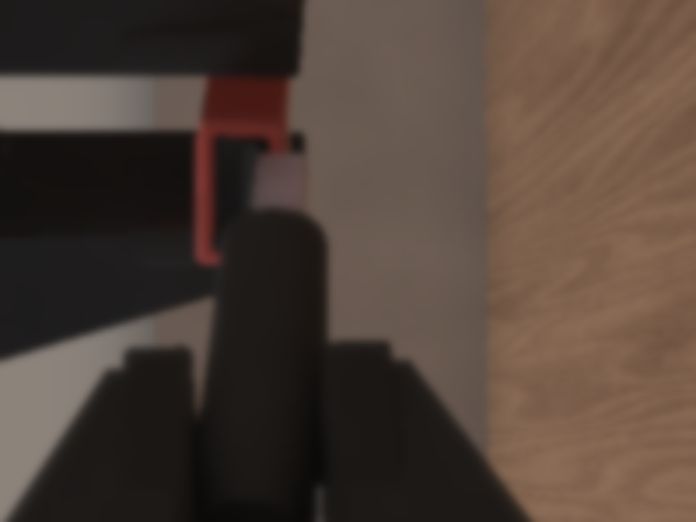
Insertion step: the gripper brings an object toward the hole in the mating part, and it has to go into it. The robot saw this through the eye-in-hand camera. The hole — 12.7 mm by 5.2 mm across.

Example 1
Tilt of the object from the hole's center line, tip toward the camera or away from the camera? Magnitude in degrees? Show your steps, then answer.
Tip at (284, 206)
30 mm back along its center line: (263, 438)
If it were straight, that would be at (268, 412)
The difference has a component of 26.9 px away from the camera
At about 9.97 px/mm, that's 26.9 / 9.97 = 2.7 mm
Its rear end leans asin(2.7 / 30) = 5° that way, so its tip points toward the camera
Answer: toward, 5°

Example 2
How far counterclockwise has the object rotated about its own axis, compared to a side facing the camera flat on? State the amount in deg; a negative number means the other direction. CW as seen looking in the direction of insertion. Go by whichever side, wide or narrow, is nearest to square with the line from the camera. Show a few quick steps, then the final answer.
Across its tip, its midline runs from (259, 206) to (309, 206)
Square to the camera, that would run from (259, 204) to (309, 208)
So it's rolled about 5° counterclockwise
Answer: +5

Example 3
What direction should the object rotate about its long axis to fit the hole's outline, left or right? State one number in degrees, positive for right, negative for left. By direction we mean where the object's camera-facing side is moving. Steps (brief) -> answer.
Across its tip, its midline runs from (259, 206) to (309, 206)
Matched to the hole, that would run from (259, 205) to (309, 208)
So it's rolled about 3° left
Answer: +3

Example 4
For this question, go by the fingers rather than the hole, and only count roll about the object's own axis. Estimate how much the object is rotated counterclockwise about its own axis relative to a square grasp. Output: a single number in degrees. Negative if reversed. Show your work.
Across its tip, its midline runs from (259, 206) to (309, 206)
Square in the fingers, that would run from (259, 206) to (309, 207)
So it's rolled about 0°
Answer: 0

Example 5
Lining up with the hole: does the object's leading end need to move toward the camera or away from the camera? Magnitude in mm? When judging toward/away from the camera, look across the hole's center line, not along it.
toward, 0.2 mm

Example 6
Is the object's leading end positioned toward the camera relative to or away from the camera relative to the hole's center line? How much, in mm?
away, 0.2 mm

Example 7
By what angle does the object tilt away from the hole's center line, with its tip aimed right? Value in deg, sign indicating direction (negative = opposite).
0

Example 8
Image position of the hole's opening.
(239, 196)

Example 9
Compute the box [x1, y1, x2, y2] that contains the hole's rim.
[210, 133, 271, 256]

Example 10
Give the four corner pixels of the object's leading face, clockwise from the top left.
(257, 151), (308, 152), (309, 259), (261, 258)

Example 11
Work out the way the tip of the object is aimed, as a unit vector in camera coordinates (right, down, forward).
[0.09, -0.69, 0.72]

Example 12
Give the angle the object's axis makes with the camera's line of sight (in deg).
37°

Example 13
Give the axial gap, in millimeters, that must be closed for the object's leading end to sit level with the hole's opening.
0.7 mm

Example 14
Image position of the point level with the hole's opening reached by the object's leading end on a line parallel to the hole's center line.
(284, 202)
